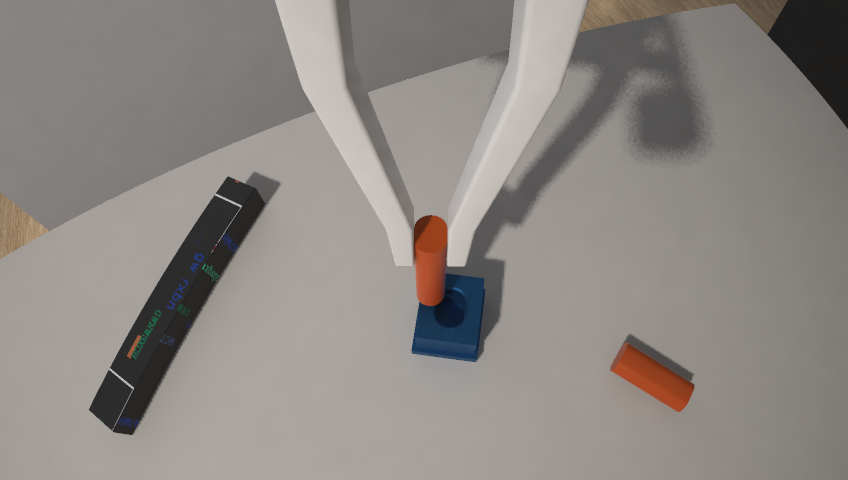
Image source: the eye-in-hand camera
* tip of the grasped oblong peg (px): [430, 288]
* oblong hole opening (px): [450, 307]
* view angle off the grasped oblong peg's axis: 27.6°
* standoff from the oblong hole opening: 4.3 mm
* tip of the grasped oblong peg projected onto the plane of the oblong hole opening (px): [430, 292]

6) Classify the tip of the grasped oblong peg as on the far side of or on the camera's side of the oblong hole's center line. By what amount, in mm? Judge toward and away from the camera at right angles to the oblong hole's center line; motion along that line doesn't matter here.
far side, 6.3 mm

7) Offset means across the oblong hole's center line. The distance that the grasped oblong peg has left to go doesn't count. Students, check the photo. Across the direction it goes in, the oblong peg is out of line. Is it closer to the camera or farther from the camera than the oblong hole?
Farther

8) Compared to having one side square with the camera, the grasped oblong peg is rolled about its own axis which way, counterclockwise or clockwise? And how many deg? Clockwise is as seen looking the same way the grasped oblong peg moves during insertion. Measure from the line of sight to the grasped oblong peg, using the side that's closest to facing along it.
0.0°

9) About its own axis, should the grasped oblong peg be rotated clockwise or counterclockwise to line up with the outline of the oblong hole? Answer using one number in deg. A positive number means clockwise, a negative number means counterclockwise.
+8.0

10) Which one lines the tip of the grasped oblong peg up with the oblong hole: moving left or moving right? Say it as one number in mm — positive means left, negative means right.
-8.7

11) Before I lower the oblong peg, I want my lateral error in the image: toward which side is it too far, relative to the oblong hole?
The left.

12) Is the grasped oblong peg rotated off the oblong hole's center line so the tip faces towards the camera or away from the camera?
towards

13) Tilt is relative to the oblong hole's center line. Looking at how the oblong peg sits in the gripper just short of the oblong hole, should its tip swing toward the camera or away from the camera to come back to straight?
Its tip should swing 8.1° away from the camera.
